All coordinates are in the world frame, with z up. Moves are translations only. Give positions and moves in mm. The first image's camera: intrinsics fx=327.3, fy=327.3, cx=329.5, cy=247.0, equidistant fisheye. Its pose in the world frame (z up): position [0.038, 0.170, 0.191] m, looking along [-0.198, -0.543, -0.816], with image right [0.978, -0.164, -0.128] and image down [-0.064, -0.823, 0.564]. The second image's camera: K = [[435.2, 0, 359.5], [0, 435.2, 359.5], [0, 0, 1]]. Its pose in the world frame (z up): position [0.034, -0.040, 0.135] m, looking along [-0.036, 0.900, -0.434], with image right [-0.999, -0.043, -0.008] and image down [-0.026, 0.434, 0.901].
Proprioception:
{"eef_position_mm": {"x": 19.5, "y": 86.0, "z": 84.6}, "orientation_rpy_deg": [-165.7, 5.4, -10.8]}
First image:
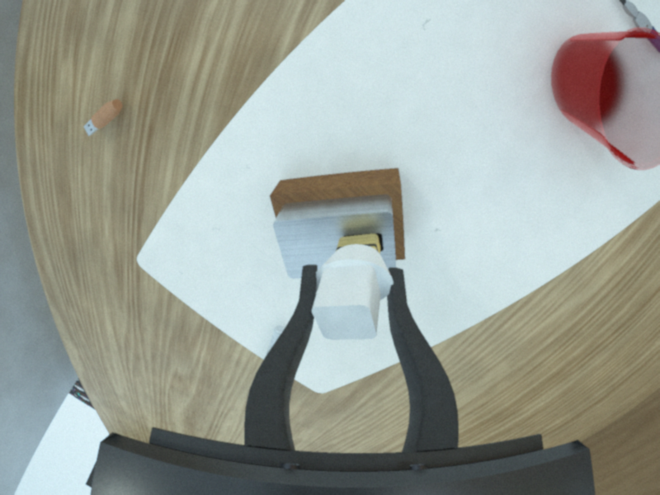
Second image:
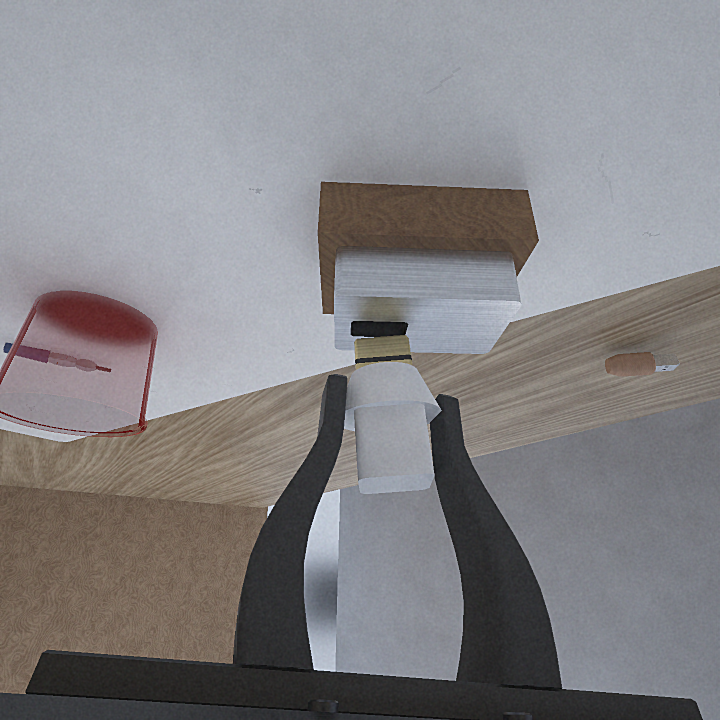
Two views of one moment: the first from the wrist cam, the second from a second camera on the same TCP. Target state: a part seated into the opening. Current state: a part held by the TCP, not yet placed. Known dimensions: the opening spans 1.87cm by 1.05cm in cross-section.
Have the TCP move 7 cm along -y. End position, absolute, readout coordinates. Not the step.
{"x": 19.5, "y": 16.0, "z": 84.6}
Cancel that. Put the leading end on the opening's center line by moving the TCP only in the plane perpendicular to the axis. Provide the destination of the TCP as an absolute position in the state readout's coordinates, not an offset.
{"x": 20.5, "y": 83.2, "z": 84.6}
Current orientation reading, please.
[-165.7, 5.4, -10.8]
